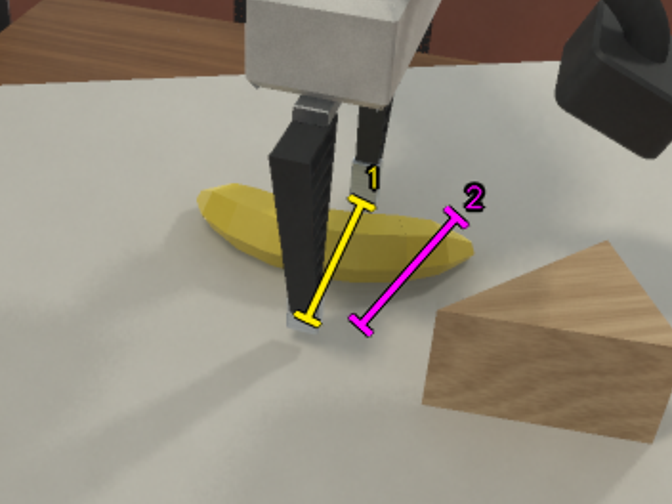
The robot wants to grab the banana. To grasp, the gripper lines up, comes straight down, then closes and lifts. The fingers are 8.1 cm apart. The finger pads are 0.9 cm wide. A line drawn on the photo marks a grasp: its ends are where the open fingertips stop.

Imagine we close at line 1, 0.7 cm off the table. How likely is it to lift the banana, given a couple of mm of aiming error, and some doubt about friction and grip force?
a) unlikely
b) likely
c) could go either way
b
